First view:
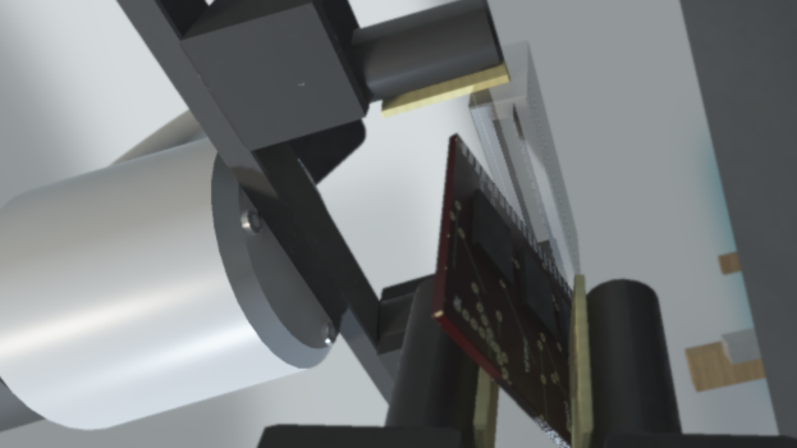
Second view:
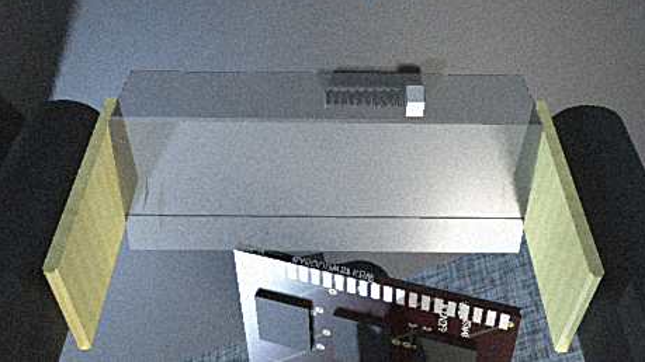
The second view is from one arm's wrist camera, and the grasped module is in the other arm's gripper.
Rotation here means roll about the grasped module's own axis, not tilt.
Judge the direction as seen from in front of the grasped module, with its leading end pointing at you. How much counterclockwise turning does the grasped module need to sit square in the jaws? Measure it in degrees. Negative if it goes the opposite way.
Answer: 30
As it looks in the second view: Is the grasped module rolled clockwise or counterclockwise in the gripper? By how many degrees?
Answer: 30° clockwise
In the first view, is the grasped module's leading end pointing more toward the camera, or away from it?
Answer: away
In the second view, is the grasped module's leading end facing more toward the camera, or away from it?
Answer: toward
